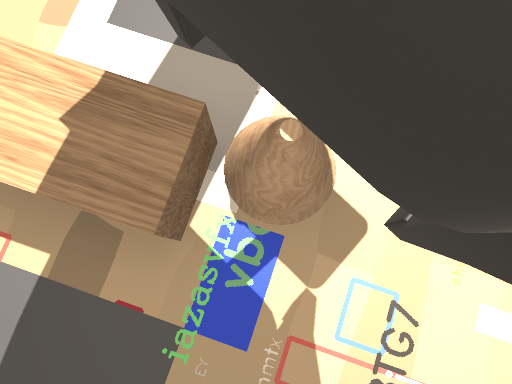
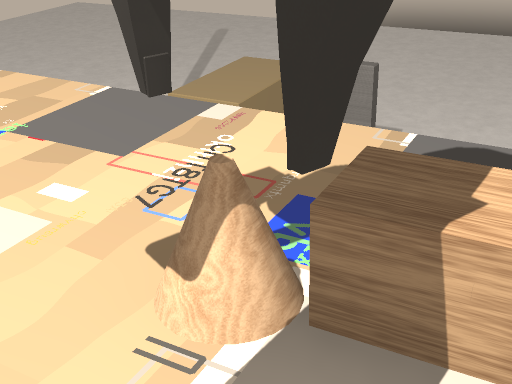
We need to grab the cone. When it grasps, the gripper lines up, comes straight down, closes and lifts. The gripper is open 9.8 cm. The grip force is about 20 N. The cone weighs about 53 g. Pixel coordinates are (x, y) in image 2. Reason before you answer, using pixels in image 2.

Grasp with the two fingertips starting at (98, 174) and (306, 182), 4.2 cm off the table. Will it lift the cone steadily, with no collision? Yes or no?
Way in: clear.
Between the pads: nothing. They close 1.0 cm to the side of it.
Answer: No
